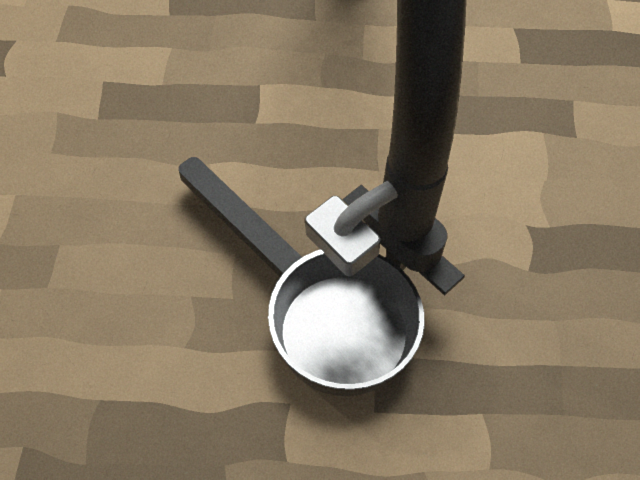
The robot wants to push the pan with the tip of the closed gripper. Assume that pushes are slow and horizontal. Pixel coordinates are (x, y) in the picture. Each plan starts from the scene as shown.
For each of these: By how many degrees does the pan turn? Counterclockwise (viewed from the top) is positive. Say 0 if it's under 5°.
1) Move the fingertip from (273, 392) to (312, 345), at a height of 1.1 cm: 0
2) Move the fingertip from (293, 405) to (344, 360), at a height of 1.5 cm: 18
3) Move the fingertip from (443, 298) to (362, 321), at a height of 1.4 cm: -6
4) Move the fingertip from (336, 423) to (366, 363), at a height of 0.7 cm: 21
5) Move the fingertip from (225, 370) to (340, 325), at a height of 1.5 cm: 23
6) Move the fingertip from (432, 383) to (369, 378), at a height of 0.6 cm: -18
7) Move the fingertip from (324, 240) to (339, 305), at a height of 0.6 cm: -10
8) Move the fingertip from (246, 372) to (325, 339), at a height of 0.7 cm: 20
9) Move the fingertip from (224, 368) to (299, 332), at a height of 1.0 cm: 0
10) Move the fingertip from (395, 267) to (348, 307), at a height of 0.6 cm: 0
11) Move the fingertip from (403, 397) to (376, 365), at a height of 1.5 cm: 0
